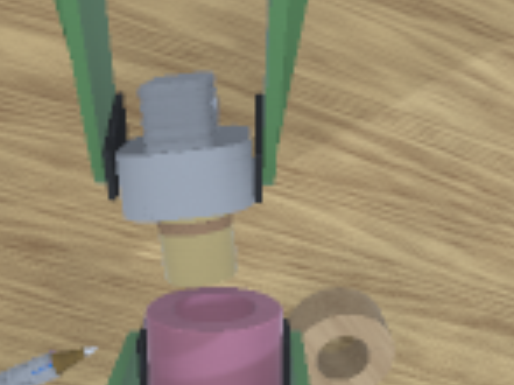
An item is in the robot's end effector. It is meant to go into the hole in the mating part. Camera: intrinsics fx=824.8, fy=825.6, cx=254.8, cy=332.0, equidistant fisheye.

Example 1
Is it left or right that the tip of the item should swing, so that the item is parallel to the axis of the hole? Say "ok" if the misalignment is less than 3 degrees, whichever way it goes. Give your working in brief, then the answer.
Tip at (201,275)
30 mm back along its center line: (186,146)
If it were straight, that would be at (199,145)
The difference has a component of 13.1 px left
At about 4.56 px/mm, that's 13.1 / 4.56 = 2.9 mm
Its tail end leans asin(2.9 / 30) = 6° that way, so its tip points right
Answer: left
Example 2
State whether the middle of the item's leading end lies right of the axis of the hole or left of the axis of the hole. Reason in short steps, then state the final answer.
Tip at (201,275), hole at (213,307)
Gap along the axis ≈ 4.9 mm
Pushed straight in, it lands at (202,296)
Its miss has a component of 11.6 px left
Scale that way ≈ 4.42 px/mm
Offset = 11.6 / 4.42 = 2.6 mm
Answer: left
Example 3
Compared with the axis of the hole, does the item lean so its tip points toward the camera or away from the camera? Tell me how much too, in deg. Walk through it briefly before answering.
If it were straight, the item would be seen about 73° from end-on
It's seen about 73° from end-on
Its tail end leans 73 - 73 = 0°
Answer: 0 degrees
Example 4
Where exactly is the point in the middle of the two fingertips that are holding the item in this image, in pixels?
(188,169)
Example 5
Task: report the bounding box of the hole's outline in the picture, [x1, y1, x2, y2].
[171, 294, 256, 322]
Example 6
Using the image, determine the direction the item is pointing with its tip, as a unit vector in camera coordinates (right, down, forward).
[0.10, 0.93, 0.36]
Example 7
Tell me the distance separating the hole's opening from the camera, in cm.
18.3 cm
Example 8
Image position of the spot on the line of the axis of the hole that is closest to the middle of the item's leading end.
(213,286)
